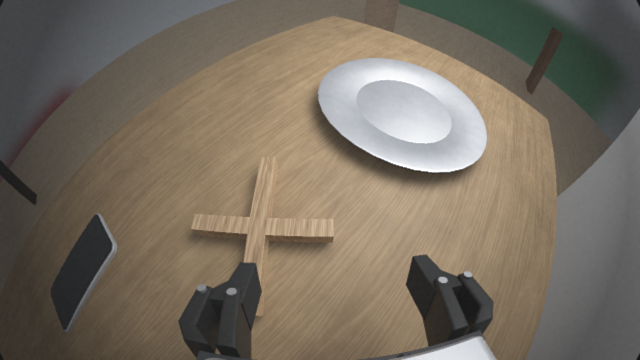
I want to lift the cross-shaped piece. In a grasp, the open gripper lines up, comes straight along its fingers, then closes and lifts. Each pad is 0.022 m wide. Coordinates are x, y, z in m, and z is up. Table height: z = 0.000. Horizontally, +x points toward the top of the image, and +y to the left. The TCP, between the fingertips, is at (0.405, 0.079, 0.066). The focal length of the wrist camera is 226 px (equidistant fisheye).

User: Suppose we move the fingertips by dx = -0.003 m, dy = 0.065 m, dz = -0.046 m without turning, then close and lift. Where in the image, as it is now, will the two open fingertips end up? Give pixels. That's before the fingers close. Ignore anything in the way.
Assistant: (196, 282) and (299, 289)

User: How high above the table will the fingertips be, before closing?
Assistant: 0.020 m

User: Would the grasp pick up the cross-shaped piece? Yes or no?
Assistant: Yes
